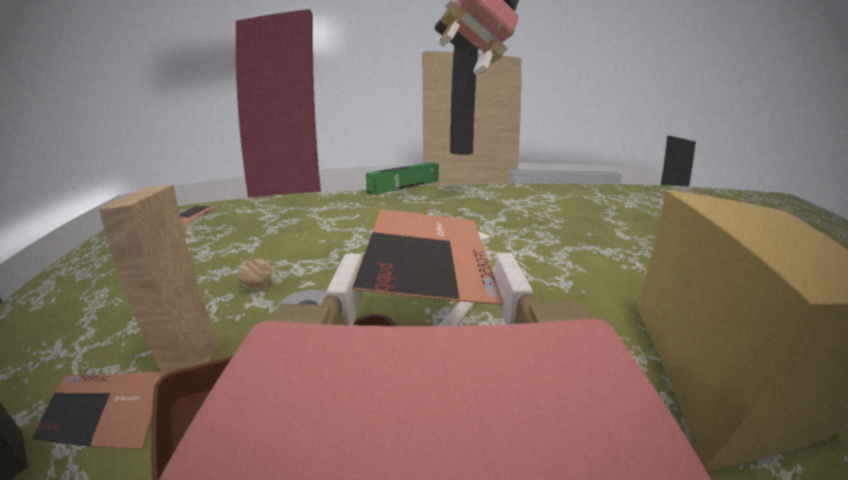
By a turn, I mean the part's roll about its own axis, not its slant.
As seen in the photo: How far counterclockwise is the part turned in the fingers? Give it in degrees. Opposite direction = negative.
-7
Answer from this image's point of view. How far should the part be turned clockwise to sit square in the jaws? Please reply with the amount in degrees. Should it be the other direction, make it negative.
-7
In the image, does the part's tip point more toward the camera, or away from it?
Away
